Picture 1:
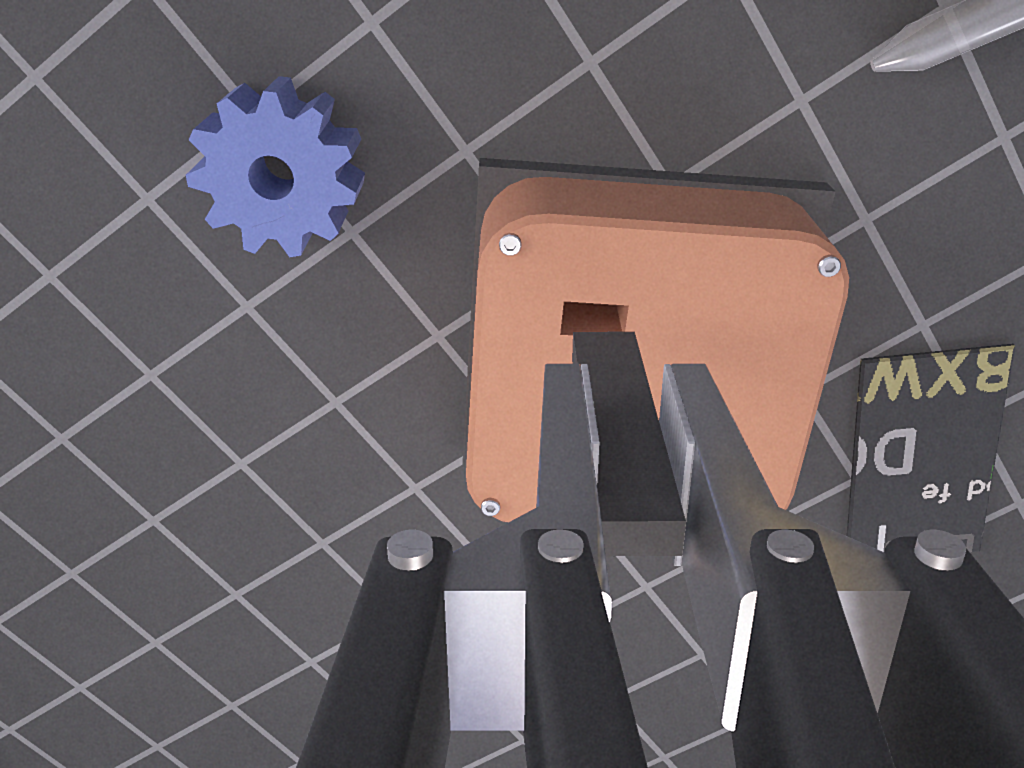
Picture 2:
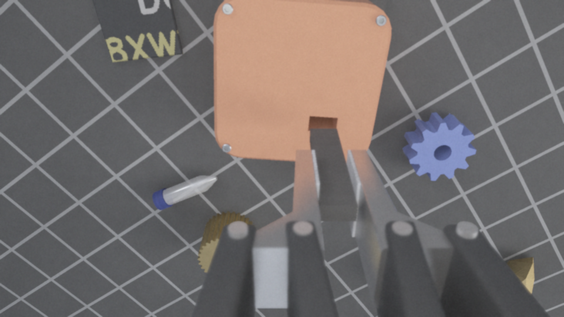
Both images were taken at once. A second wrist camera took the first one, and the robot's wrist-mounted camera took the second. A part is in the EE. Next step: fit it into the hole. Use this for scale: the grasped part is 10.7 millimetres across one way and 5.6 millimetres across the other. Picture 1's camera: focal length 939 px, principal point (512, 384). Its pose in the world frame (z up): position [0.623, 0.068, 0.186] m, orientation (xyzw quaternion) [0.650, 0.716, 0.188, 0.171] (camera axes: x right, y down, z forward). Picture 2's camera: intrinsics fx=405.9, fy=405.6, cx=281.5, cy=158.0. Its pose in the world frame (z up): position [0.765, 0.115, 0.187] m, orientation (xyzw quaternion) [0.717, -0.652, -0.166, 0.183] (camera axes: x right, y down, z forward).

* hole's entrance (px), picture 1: (594, 320)
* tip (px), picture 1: (603, 346)
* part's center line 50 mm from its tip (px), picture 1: (638, 524)
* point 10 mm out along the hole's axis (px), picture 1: (598, 344)
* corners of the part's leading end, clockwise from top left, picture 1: (573, 331), (634, 331), (632, 360), (571, 360)
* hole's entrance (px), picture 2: (322, 124)
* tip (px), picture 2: (323, 134)
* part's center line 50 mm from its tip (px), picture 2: (337, 207)
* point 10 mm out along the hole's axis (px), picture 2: (325, 134)
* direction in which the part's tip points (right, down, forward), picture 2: [0.01, -0.48, 0.88]
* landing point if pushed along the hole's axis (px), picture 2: (320, 124)
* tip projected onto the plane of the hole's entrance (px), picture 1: (598, 320)
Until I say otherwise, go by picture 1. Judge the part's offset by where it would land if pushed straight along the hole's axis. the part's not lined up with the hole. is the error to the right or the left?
to the right
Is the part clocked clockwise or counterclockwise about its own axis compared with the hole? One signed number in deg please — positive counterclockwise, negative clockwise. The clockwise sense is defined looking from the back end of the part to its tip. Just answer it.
4
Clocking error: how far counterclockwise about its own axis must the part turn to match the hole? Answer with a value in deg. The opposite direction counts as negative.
-4
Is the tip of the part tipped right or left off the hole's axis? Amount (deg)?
0°
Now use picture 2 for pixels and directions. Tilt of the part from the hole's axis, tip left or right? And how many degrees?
0°
